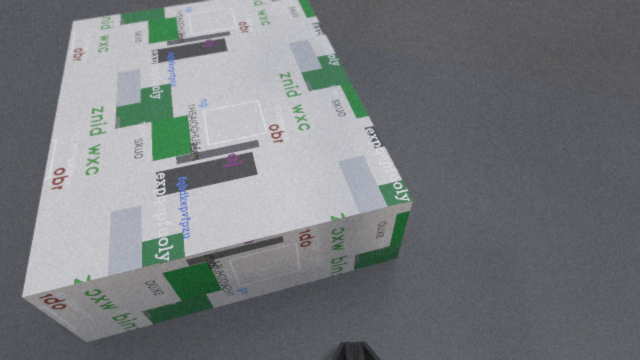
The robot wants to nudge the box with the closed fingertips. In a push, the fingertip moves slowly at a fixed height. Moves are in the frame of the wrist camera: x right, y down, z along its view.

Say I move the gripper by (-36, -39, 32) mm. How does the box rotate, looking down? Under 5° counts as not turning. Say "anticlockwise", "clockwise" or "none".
none

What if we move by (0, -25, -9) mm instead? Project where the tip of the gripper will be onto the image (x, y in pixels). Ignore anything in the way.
(355, 293)

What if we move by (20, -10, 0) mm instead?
(404, 325)

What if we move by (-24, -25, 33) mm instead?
(296, 267)
